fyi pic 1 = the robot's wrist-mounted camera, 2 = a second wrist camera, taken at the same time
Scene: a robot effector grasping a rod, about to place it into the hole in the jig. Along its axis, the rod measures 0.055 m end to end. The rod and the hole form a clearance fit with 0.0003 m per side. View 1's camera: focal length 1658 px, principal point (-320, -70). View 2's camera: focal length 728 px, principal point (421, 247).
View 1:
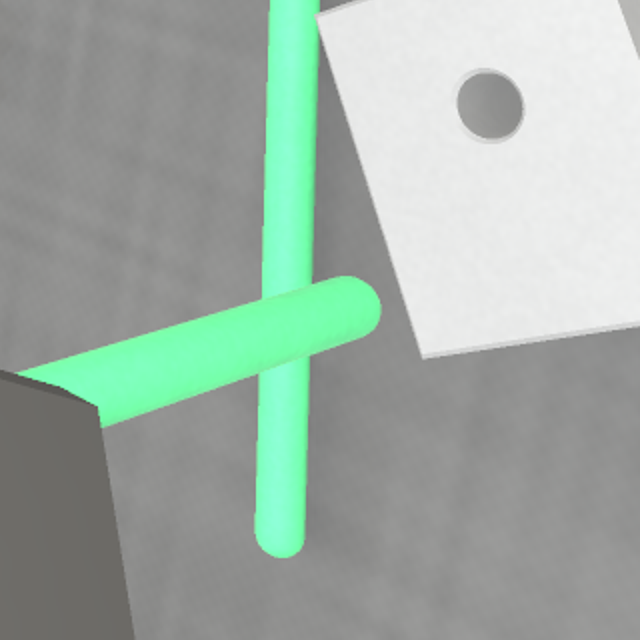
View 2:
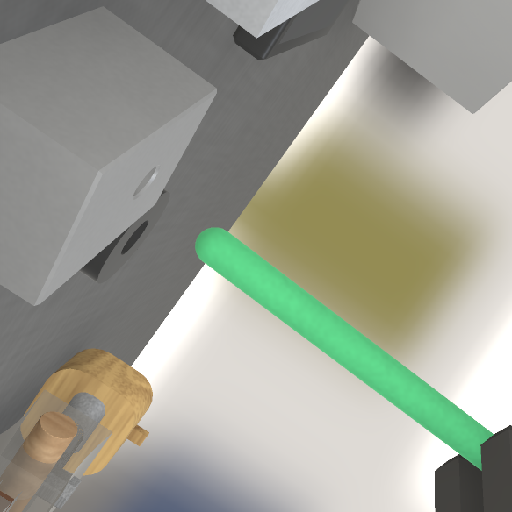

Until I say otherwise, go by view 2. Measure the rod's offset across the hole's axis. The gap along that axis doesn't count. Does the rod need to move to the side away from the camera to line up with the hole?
Yes
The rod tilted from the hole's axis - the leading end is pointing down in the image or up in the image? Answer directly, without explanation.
up
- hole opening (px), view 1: (486, 106)
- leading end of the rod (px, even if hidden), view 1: (363, 302)
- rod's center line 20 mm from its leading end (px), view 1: (200, 355)
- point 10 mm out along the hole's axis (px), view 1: (413, 115)
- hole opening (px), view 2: (146, 182)
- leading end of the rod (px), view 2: (199, 234)
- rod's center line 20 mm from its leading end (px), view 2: (339, 340)
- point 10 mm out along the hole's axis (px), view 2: (211, 227)
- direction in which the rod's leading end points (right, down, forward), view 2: [-0.78, -0.62, -0.13]
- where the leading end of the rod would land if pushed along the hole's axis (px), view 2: (117, 178)
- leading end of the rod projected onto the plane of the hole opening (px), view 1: (443, 282)
